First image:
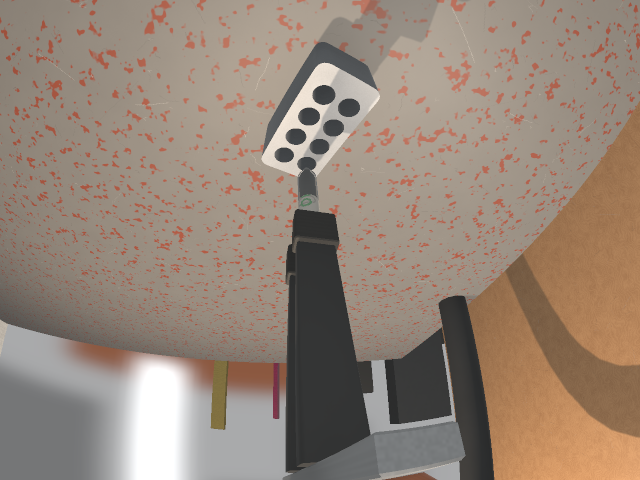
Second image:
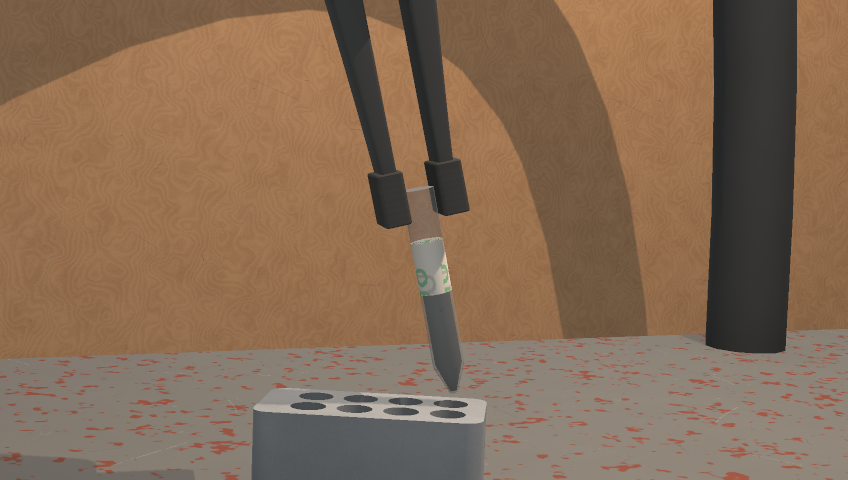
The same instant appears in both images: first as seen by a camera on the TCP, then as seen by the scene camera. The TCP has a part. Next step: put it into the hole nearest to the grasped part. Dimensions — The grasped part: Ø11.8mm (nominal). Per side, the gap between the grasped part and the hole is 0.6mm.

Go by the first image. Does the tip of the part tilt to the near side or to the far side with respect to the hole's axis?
far side
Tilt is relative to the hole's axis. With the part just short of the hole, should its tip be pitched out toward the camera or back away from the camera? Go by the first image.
Out toward the camera
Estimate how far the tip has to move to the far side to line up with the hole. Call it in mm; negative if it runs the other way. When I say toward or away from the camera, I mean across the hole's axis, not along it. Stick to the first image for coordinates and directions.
-0.9
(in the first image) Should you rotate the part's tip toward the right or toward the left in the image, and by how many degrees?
Toward the right, 1.9°
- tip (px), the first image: (306, 169)
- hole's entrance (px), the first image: (306, 164)
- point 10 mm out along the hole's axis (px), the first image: (306, 174)
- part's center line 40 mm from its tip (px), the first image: (308, 204)
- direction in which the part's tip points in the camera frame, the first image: [-0.07, -0.70, 0.71]
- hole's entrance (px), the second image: (450, 403)
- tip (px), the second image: (453, 392)
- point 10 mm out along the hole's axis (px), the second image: (451, 377)
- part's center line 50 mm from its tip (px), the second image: (430, 261)
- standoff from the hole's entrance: 4.4 mm
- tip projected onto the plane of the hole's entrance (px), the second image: (453, 403)
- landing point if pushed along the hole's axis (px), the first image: (306, 165)
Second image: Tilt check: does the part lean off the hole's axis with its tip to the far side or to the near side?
far side
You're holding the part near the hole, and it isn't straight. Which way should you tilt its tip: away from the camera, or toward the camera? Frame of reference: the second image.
toward
